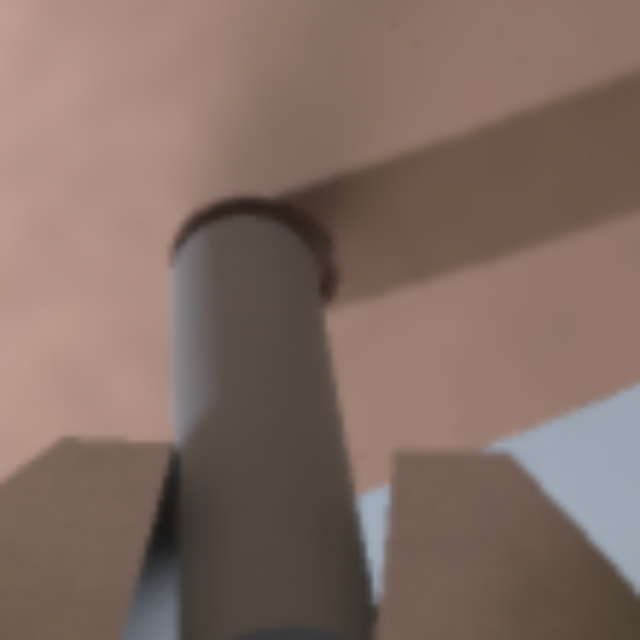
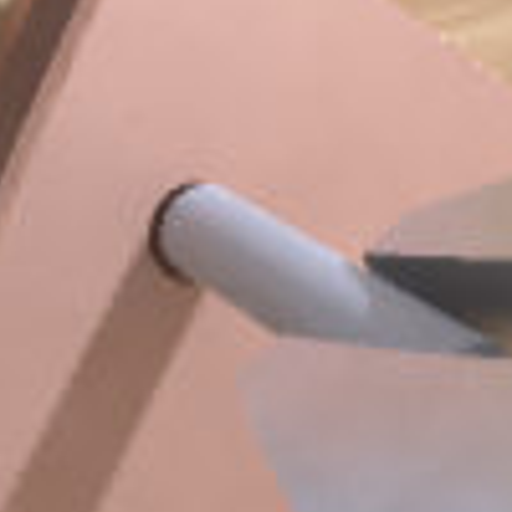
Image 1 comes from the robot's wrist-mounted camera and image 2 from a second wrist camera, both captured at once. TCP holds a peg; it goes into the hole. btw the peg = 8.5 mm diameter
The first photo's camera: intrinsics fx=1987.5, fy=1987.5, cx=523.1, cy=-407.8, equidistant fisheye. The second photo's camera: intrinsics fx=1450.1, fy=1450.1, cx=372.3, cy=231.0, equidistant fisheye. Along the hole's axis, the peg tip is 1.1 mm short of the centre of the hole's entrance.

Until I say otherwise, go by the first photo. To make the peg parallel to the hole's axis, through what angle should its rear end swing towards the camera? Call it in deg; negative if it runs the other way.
-11
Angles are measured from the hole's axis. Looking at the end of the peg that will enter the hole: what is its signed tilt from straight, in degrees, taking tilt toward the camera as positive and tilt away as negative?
-11°
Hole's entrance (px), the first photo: (255, 265)
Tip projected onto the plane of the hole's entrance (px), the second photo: (195, 227)
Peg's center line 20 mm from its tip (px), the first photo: (261, 457)
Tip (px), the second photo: (201, 228)
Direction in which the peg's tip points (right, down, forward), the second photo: [-0.57, -0.30, 0.76]
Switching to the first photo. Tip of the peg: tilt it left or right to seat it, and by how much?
Right by 7°
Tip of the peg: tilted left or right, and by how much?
Left by 7°
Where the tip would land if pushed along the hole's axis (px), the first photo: (246, 270)
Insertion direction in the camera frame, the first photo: [0.00, -0.27, 0.96]
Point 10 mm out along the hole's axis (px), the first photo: (234, 368)
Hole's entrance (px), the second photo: (193, 234)
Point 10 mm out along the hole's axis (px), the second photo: (252, 243)
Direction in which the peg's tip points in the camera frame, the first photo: [-0.17, -0.11, 0.98]
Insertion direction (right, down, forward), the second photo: [-0.62, -0.08, 0.78]
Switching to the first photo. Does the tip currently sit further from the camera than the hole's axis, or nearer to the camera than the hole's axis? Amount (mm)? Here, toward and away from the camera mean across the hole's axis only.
Further, 0.5 mm
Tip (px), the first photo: (244, 281)
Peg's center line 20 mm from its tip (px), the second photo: (317, 301)
